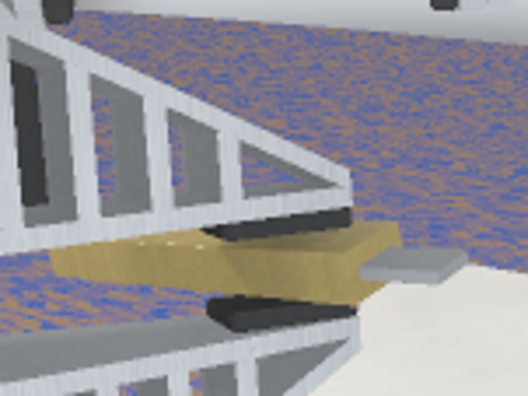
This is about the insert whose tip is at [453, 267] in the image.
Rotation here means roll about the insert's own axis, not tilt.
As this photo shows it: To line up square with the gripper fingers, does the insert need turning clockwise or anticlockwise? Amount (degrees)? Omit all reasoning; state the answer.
clockwise, 12.2 deg
